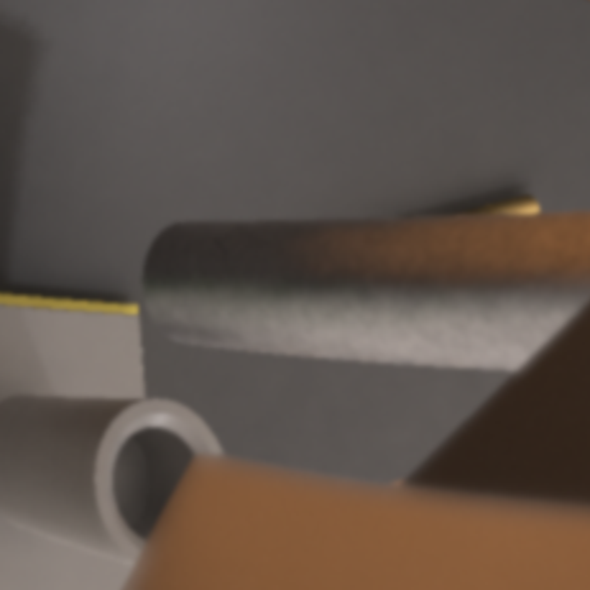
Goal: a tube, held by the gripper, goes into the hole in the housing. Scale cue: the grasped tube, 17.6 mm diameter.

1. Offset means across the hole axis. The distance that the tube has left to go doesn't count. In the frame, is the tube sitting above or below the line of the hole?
Above

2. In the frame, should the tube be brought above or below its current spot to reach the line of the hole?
Below

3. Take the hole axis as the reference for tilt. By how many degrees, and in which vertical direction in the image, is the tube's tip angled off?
6° up

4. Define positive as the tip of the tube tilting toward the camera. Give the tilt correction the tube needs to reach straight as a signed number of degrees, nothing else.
-5

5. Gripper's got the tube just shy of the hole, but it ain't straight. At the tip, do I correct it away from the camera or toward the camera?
Away

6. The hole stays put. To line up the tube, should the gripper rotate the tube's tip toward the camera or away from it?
Rotate the tip 5° away from the camera.

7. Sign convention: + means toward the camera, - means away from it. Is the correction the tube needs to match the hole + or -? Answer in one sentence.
The correction is +.
